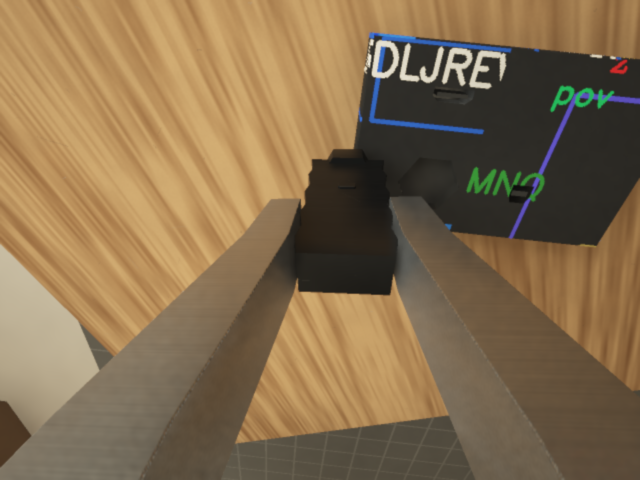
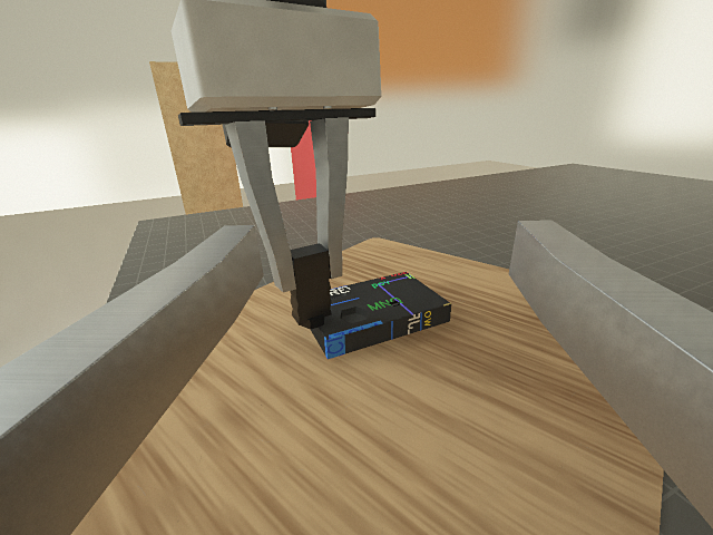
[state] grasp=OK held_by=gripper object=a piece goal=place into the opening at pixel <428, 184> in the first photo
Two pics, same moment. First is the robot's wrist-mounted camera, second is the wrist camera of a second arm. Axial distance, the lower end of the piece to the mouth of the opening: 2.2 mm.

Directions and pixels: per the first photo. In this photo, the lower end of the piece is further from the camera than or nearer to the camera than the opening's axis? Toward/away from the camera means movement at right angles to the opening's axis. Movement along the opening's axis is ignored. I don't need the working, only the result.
Nearer
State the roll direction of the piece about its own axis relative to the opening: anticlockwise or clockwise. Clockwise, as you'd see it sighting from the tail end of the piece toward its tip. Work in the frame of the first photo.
Anticlockwise
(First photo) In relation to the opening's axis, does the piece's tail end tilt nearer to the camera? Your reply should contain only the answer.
No
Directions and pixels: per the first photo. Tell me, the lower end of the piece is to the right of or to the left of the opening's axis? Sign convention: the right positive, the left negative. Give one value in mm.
-30.1
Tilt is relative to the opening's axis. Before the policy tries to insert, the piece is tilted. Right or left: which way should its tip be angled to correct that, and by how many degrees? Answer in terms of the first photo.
Left, 2 degrees
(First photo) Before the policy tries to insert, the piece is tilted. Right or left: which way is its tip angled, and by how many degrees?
Right, 2 degrees
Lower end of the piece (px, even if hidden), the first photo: (347,170)
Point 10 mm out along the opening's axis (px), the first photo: (433,194)
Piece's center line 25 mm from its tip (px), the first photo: (346,202)
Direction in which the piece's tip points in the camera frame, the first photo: [0.08, -0.61, 0.79]
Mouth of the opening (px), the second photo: (354,314)
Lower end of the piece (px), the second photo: (312,321)
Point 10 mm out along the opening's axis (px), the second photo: (353,304)
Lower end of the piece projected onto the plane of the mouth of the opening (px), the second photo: (312,323)
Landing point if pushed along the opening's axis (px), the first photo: (347,168)
